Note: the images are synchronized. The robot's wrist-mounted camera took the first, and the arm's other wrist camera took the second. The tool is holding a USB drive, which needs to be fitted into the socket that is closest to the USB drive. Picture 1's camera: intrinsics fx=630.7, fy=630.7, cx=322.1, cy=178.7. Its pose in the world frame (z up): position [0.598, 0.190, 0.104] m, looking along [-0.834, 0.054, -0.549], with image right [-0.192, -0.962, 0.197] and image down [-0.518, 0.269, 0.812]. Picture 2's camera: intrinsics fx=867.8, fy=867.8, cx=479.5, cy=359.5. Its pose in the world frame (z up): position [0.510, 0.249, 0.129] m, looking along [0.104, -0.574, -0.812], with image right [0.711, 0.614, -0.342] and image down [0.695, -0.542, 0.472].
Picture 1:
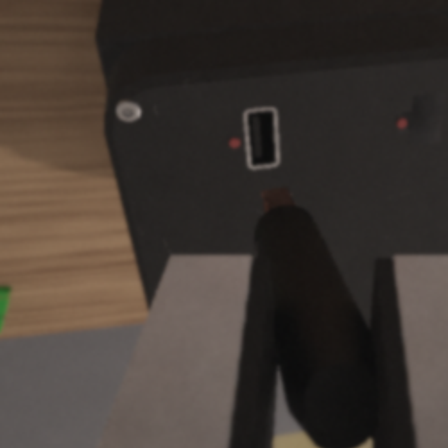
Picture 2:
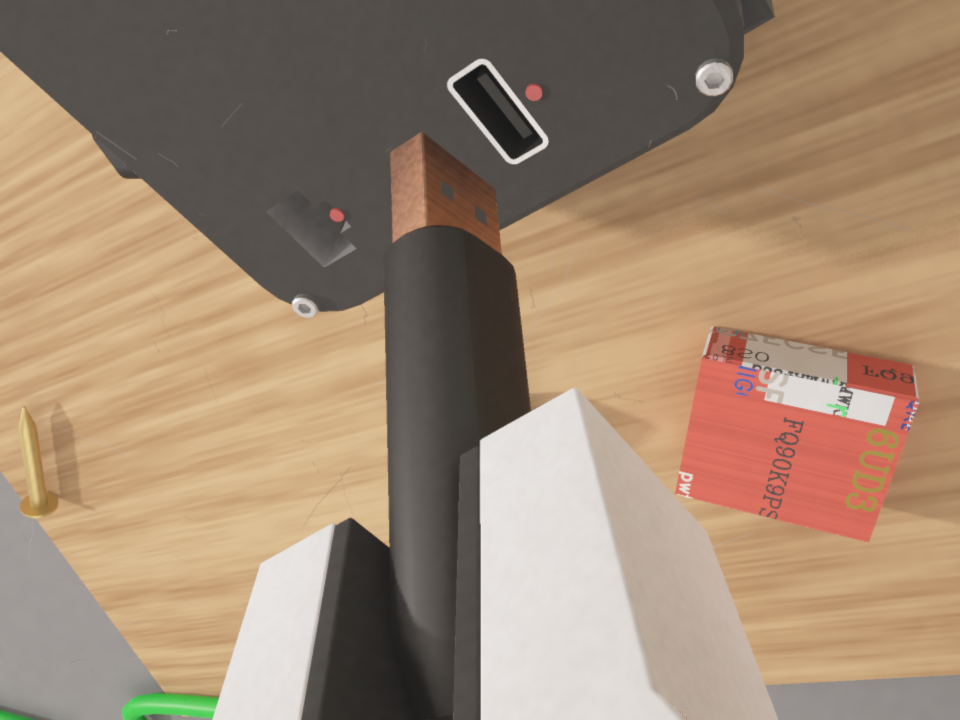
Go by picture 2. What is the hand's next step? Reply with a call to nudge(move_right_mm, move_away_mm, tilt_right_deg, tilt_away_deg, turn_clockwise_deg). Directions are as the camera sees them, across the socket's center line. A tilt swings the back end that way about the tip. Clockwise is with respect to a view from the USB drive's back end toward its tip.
nudge(4.0, 3.0, -16, -12, 0)
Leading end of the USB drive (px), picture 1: [278, 220]
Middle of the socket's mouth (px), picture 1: [262, 138]
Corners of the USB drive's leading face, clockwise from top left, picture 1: [262, 189], [287, 186], [293, 249], [268, 253]
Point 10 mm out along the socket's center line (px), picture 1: [269, 168]
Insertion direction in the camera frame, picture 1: [-0.21, -0.59, 0.78]
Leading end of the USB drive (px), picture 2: [444, 170]
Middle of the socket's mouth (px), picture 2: [498, 113]
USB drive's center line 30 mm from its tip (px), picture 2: [461, 432]
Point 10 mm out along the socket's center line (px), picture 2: [486, 158]
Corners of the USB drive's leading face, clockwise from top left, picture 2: [388, 151], [421, 129], [496, 188], [464, 206]
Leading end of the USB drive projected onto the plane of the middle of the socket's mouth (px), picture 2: [473, 81]
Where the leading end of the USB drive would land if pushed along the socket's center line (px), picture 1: [263, 159]
